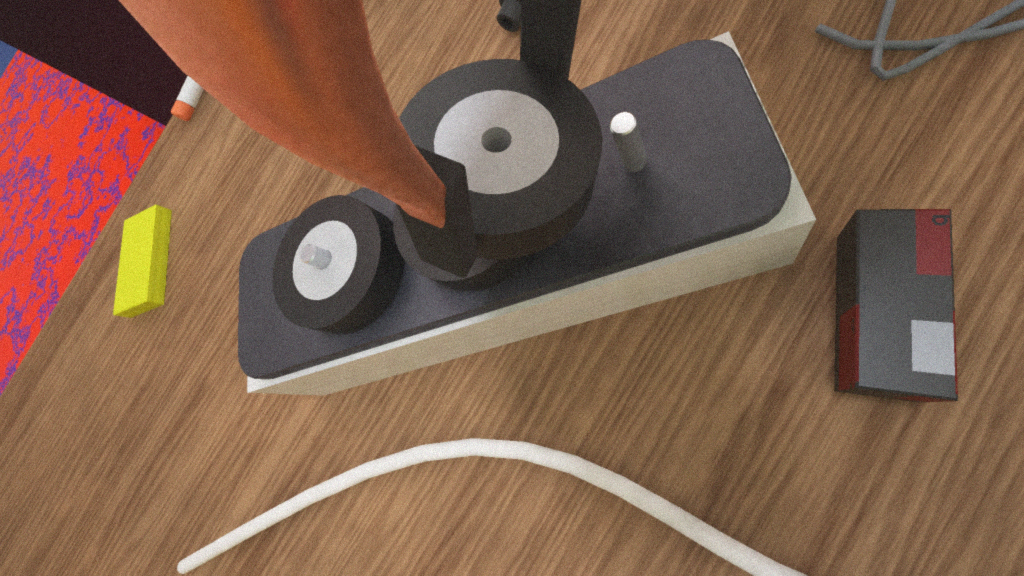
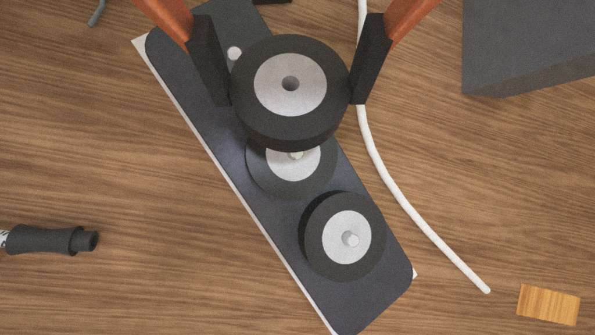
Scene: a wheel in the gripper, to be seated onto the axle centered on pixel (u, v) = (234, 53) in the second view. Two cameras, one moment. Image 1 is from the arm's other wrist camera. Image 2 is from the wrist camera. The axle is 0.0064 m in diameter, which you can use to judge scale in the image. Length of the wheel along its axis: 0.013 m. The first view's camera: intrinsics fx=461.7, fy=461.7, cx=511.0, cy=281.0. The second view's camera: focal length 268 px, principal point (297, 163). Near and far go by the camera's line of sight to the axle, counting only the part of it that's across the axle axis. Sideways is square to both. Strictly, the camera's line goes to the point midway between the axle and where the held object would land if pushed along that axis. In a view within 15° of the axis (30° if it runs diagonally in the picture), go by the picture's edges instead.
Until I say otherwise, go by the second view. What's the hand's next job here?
Swing the wheel's top 17° right and 12° toward the camera, pivoting on its bottom. Move the wheel 28 mm left and 12 mm away from the camera. Then slide it straight on.
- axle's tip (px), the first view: (622, 122)
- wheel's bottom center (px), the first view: (500, 174)
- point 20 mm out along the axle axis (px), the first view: (605, 68)
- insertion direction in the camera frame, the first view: [0.39, 0.25, 0.89]
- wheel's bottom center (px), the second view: (290, 102)
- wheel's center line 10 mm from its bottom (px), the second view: (290, 88)
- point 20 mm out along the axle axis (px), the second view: (236, 30)
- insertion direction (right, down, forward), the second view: [-0.25, 0.01, 0.97]
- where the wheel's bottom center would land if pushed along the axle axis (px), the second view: (285, 106)
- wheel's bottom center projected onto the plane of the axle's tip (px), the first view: (514, 190)
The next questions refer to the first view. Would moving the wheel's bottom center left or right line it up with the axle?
right
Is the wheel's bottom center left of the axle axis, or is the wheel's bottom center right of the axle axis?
left
